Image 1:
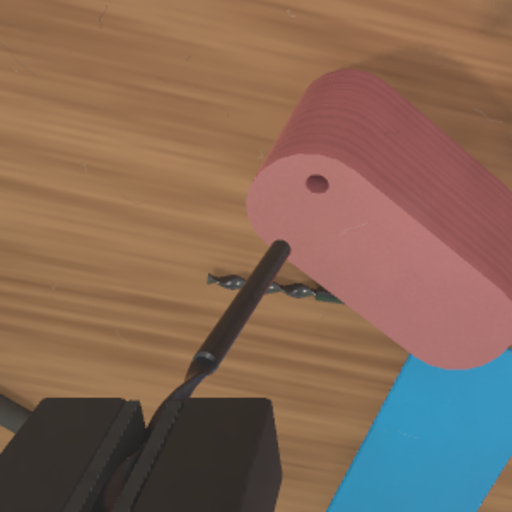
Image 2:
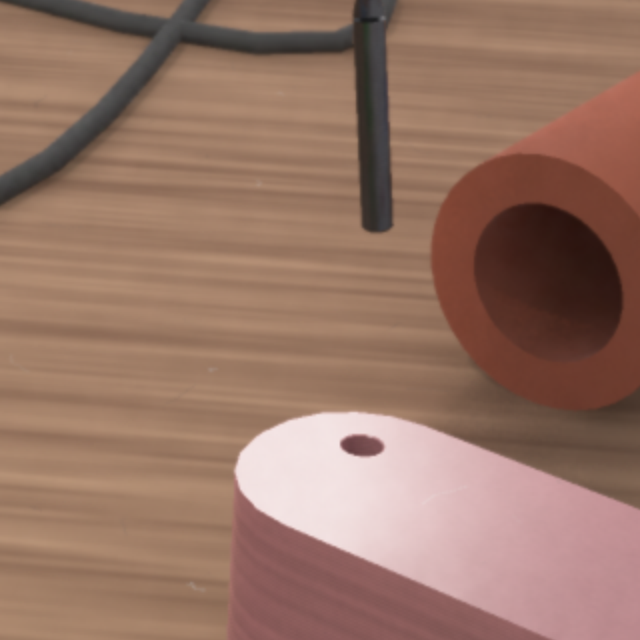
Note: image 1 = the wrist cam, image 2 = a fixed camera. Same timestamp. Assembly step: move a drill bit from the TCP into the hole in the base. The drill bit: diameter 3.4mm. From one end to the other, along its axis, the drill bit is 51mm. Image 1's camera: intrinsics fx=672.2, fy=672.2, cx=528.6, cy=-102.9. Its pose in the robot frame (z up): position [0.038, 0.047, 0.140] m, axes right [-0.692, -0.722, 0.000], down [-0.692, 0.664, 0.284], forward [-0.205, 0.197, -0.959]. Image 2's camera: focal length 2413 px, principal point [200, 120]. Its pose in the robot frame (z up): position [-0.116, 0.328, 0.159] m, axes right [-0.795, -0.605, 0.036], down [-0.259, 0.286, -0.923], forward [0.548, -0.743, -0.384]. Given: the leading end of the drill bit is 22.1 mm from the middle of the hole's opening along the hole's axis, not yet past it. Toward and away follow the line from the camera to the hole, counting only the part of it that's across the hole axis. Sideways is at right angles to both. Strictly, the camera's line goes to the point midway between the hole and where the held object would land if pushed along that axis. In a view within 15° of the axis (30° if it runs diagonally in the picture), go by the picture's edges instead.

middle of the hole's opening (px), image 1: [316, 184]
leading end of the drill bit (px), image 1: [281, 247]
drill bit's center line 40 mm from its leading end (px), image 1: [109, 507]
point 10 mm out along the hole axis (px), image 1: [300, 223]
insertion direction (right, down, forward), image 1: [0.00, -0.28, 0.96]
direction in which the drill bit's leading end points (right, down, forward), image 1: [0.07, -0.14, 0.99]
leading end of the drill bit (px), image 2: [377, 229]
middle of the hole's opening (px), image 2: [362, 445]
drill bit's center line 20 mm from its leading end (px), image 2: [369, 42]
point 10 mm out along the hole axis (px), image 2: [368, 361]
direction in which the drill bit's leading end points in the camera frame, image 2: [0.06, 0.96, 0.26]
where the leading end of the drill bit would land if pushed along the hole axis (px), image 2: [364, 414]
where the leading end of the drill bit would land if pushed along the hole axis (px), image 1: [322, 157]

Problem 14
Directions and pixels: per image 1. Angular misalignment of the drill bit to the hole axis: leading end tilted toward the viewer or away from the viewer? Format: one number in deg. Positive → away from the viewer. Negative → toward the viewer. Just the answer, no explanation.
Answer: 6

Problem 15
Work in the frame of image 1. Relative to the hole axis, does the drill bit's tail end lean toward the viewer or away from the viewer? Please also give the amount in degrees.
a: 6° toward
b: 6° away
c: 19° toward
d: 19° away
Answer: a

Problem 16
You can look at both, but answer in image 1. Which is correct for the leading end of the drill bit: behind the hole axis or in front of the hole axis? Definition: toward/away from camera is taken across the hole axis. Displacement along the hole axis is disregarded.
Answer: in front

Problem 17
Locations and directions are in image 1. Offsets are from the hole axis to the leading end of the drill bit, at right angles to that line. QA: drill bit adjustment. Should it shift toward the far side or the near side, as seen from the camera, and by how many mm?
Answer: Far side, 6.4 mm

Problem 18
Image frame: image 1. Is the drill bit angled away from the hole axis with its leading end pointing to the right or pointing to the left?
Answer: right

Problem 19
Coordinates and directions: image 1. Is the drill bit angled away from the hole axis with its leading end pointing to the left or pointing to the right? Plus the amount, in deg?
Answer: right, 7°

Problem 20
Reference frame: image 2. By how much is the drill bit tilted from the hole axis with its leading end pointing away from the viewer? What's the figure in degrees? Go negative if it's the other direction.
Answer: -7

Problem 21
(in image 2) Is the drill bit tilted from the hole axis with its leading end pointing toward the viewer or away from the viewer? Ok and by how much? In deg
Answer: toward, 7°
